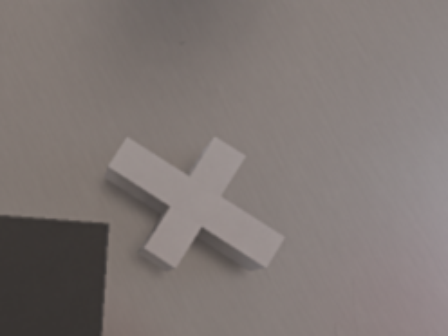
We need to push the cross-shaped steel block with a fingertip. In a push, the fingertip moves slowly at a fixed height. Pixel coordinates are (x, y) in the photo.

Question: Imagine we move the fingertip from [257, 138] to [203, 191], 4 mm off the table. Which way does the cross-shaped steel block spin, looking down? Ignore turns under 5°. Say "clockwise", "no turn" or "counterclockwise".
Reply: no turn
